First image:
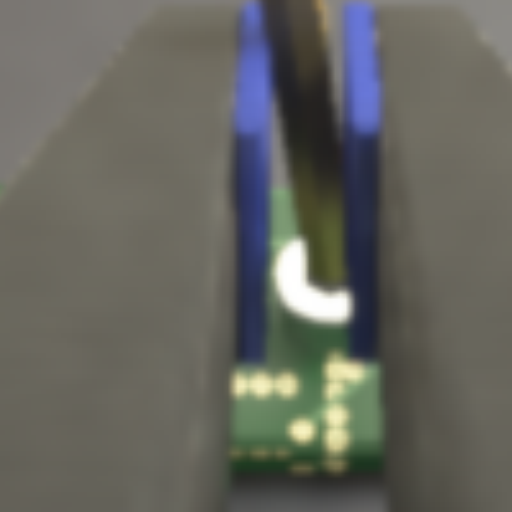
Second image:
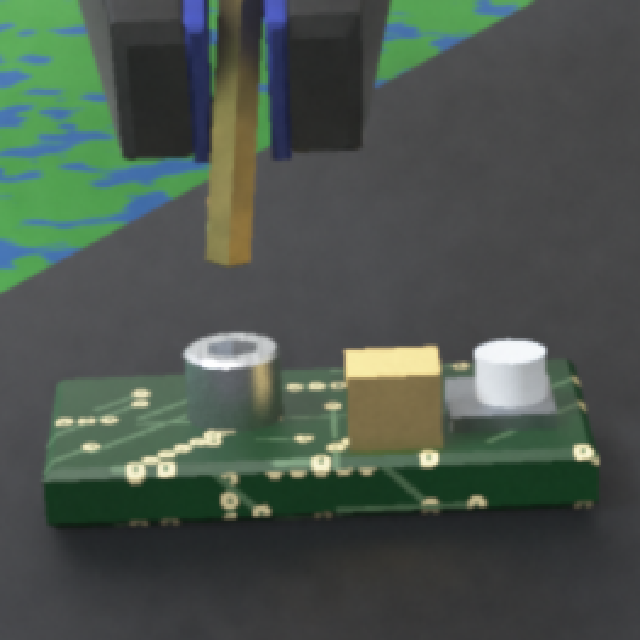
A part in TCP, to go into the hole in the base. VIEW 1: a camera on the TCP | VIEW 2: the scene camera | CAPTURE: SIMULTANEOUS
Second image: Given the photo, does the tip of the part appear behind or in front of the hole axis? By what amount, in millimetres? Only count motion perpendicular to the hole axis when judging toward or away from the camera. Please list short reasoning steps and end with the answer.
The second image: tip at [227, 258], hole at [232, 347]
The first image: tip at [330, 263], hole at [329, 273]
Let g be the gap along the axis, d the offset away from the second image's camera, and s the offset to the right in the second image
s ≈ 0.0 mm
In the second image it looks 8.3 mm out along the axis: 0.95 g + 0.32 d = 8.3
In the first image it looks 0.8 mm out along the axis: 0.5 g - 0.87 d - 0.03 s = 0.8
Solving: g = 7.6 mm, d = 3.4 mm
Answer: behind, 3.4 mm
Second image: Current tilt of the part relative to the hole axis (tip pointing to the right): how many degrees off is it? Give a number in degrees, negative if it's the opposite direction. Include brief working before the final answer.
Tip at [227, 258]
20 mm back along its center line: [238, 51]
If it were straight, that would be at [216, 45]
The difference has a component of 21.2 px to the right
At about 11.02 px/mm, that's 21.2 / 11.02 = 1.9 mm
Its rear end leans asin(1.9 / 20) = 5° that way, so its tip points to the left
Answer: -5
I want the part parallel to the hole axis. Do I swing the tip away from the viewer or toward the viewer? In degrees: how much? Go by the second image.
toward, 6 degrees
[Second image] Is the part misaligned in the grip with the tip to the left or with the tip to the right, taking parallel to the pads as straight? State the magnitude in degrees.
left, 6 degrees
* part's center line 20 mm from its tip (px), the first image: [305, 99]
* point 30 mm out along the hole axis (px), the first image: [333, 60]
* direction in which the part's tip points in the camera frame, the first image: [0.10, 0.73, 0.67]
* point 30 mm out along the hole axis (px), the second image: [215, 27]
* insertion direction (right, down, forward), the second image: [0.03, 0.88, 0.48]
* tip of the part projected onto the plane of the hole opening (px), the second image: [231, 336]
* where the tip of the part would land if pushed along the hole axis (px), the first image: [329, 309]
